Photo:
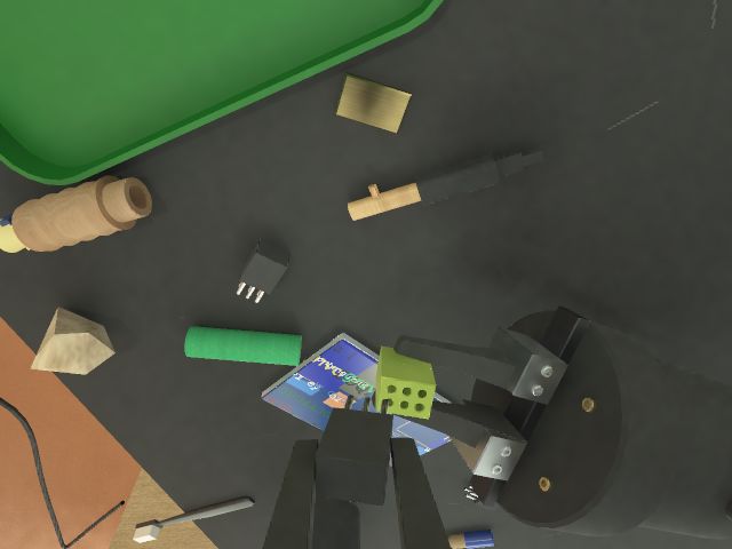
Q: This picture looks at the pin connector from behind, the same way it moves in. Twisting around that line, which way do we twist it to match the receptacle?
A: Clockwise.

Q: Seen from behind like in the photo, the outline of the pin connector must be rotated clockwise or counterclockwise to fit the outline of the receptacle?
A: clockwise

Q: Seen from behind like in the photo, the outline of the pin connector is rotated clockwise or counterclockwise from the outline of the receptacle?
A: counterclockwise

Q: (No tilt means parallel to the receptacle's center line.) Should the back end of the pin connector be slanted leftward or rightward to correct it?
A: It should be slanted rightward.

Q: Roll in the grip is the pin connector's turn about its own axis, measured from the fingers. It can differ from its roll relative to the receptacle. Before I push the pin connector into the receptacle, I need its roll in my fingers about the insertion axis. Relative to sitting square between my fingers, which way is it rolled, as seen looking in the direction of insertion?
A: Clockwise

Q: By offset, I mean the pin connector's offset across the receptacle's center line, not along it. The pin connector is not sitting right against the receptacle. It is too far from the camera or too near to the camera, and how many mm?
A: Too near to the camera, by 7.0 mm.

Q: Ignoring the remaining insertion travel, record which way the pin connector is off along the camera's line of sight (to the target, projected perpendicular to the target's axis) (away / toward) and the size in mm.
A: Toward, 7.0 mm

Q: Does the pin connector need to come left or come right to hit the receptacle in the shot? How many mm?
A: Right, 11.9 mm

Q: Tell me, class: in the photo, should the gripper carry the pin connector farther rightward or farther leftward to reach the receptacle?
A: It should carry it farther rightward.
